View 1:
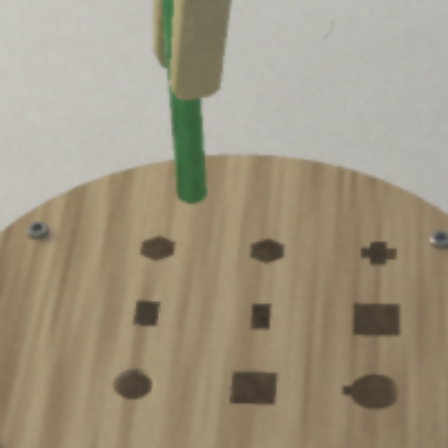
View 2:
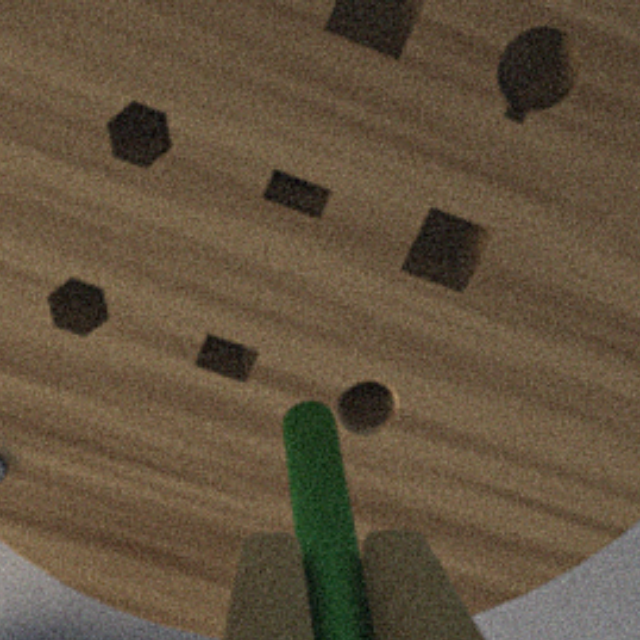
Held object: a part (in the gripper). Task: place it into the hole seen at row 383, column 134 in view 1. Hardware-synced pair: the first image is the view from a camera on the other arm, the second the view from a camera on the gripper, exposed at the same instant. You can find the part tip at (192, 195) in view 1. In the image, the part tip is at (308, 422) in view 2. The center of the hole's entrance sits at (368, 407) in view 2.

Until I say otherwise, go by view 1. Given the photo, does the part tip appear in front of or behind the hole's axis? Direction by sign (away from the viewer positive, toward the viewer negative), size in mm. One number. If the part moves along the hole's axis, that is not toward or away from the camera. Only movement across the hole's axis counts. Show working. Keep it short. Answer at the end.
View 1: tip at (192, 195), hole at (134, 383)
View 2: tip at (308, 422), hole at (368, 407)
Let g be the gap along the axis, d the offset away from view 1's camera, and s the offset to the right in view 1
s ≈ 14.5 mm
In view 1 it looks 34.8 mm out along the axis: 0.7 g + 0.71 d - 0.02 s = 34.8
In view 2 it looks -6.6 mm across the axis (right is positive): -0.9 d + 0.44 s = -6.6
Solving: g = 35.5 mm, d = 14.4 mm
Final answer: 14.4
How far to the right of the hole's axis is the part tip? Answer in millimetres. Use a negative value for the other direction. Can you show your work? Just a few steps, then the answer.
Tip at (192, 195), hole at (134, 383)
Gap along the axis ≈ 35.3 mm
Pushed straight in, it lands at (201, 328)
Its miss has a component of 71.4 px to the right
Scale that way ≈ 4.92 px/mm
Offset = 71.4 / 4.92 = 14.5 mm
Final answer: 14.5
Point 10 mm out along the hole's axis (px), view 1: (130, 348)
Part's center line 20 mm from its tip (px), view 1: (186, 111)
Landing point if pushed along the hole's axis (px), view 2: (289, 290)
